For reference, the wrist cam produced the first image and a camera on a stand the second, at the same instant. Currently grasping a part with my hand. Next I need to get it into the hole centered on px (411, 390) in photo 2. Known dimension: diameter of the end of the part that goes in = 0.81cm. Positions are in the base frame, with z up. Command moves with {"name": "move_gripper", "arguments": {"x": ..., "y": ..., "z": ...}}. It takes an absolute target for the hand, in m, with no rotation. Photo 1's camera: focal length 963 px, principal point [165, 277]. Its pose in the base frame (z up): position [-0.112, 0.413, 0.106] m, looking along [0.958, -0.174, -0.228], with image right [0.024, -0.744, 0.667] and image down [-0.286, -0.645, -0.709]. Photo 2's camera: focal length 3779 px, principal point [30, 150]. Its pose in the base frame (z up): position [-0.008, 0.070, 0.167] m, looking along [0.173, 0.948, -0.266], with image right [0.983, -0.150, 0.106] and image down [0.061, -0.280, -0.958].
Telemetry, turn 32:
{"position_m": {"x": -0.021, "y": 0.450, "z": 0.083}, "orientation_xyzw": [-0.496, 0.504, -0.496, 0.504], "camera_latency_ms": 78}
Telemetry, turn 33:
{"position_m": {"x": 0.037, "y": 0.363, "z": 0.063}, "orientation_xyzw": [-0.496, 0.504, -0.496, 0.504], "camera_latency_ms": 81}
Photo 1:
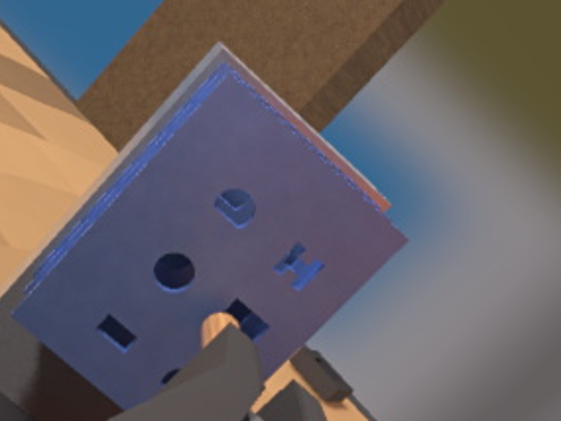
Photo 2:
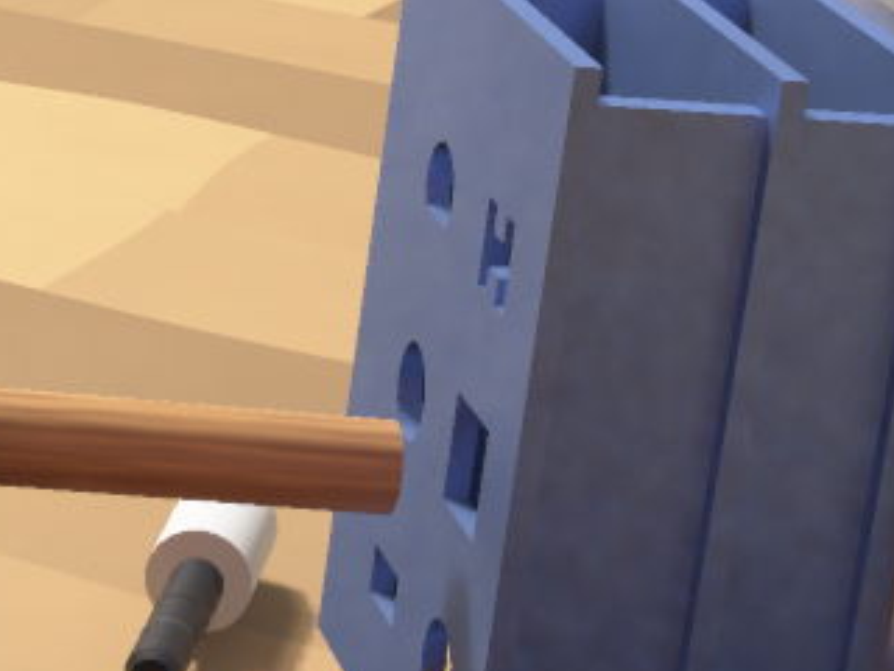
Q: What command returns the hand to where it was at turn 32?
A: {"name": "move_gripper", "arguments": {"x": -0.021, "y": 0.450, "z": 0.083}}
